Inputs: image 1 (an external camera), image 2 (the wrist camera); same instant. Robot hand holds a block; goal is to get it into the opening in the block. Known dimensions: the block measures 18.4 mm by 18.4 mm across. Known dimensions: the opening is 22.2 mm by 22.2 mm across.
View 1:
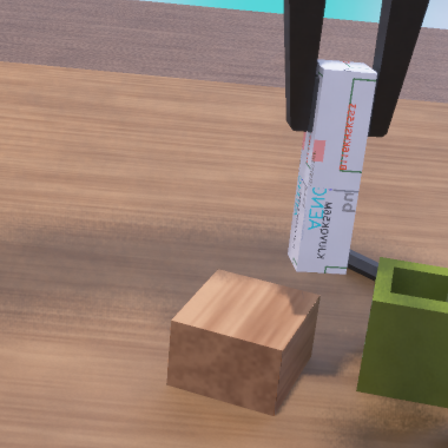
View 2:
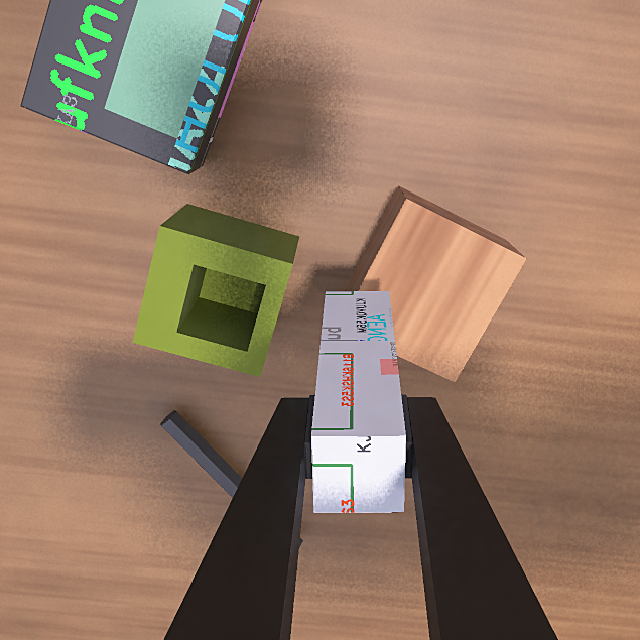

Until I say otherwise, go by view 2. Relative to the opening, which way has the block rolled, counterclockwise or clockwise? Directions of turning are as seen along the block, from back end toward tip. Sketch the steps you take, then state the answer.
Across its tip, its midline runs from [326, 320] to [388, 319]
Matched to the opening, that would run from [327, 311] to [387, 328]
So it's rolled about 17° counterclockwise
Final answer: Counterclockwise
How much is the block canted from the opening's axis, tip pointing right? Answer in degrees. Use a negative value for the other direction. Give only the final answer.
0
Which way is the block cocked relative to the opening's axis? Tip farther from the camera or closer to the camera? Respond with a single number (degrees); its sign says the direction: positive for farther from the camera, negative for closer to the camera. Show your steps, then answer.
Tip at [357, 320]
50 mm back along its center line: [358, 412]
If it were straight, that would be at [363, 390]
The difference has a component of 23.2 px farther from the camera
At about 4.05 px/mm, that's 23.2 / 4.05 = 5.7 mm
Its back end leans asin(5.7 / 50) = 7° that way, so its tip points closer to the camera
Final answer: -7
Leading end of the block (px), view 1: [316, 264]
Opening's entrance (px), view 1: [421, 284]
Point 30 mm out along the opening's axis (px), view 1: [436, 211]
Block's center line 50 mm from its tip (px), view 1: [335, 132]
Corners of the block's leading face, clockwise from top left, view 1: [287, 254], [335, 257], [345, 274], [296, 272]
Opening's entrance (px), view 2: [220, 308]
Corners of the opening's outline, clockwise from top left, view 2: [193, 264], [266, 285], [247, 351], [176, 332]
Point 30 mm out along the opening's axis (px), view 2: [202, 343]
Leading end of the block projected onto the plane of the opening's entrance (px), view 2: [356, 313]
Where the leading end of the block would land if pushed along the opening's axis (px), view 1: [314, 278]
